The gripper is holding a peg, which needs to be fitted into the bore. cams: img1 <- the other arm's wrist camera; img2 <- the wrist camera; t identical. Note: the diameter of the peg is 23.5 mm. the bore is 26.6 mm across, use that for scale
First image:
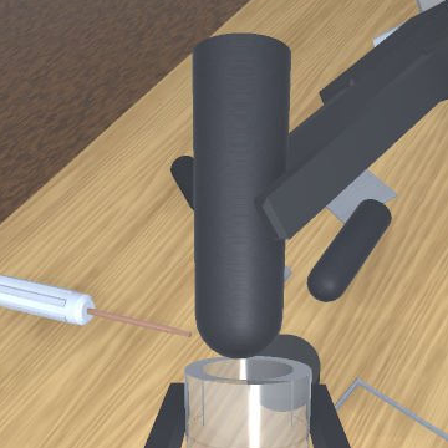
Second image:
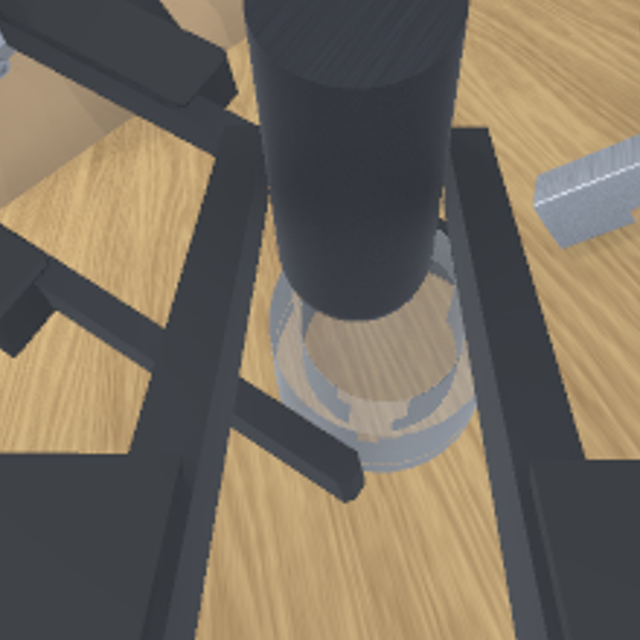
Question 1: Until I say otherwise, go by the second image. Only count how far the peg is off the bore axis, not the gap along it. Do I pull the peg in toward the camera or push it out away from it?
Pull it in toward the camera, 5.6 mm.
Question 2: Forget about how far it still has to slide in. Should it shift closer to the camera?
Yes
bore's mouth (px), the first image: [247, 368]
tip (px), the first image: [238, 357]
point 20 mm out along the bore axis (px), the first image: [248, 298]
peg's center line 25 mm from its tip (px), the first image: [239, 263]
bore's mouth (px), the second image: [383, 318]
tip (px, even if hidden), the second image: [355, 272]
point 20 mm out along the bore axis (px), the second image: [388, 269]
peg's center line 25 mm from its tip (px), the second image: [355, 202]
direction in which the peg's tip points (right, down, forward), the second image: [0.03, 0.56, 0.83]
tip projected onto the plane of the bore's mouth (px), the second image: [355, 283]
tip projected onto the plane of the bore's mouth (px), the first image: [238, 373]
